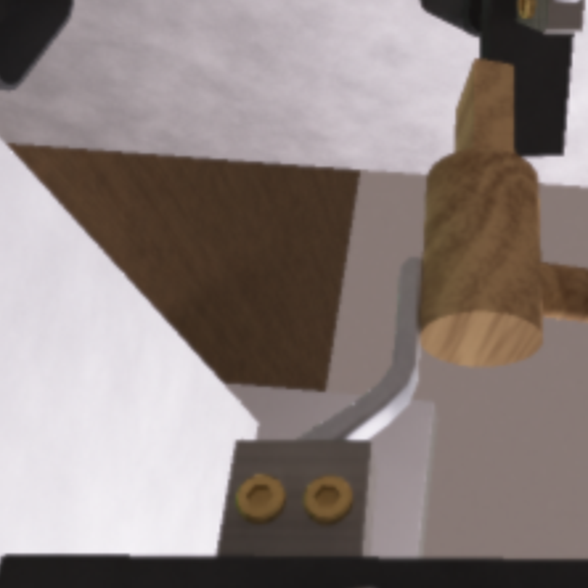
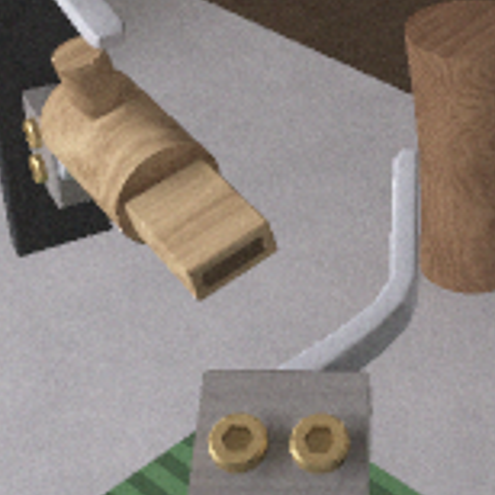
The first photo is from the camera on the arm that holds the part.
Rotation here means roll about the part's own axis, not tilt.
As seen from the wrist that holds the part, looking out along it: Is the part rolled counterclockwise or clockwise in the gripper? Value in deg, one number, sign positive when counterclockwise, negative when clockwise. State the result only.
-14.4
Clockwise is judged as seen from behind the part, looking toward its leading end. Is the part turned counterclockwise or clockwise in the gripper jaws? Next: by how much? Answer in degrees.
clockwise, 14.4 deg
